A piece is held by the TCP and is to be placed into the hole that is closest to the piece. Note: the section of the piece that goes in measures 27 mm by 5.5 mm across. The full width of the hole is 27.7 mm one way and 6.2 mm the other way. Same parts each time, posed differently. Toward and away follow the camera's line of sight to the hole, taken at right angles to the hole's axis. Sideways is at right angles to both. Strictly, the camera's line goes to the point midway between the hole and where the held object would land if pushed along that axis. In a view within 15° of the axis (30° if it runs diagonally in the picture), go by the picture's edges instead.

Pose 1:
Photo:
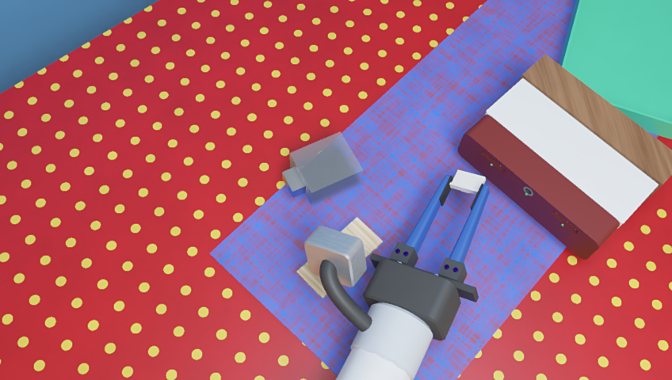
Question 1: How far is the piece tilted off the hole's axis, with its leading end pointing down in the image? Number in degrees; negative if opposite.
-19
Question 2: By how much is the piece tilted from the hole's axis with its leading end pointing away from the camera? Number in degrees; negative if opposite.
3
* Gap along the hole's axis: 23.3 mm

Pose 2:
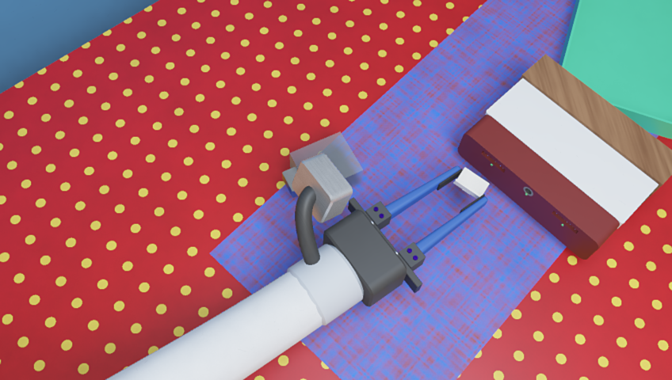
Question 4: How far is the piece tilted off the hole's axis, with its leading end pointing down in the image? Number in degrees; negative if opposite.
-13
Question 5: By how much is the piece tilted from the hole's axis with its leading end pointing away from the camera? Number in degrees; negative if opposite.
3
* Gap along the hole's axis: 22.4 mm

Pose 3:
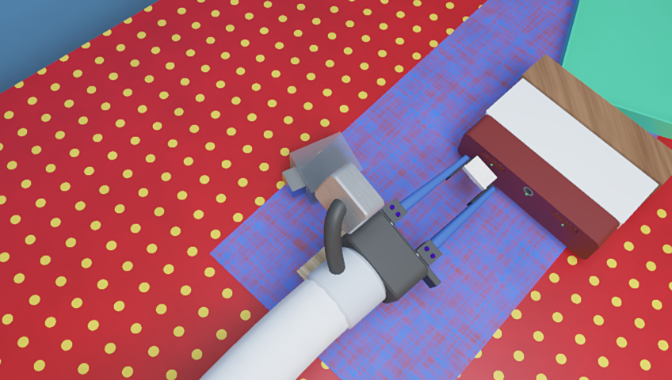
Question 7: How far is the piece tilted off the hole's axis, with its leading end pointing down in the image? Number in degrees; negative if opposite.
2
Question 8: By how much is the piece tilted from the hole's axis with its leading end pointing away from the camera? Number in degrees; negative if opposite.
-1
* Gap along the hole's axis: 11.0 mm
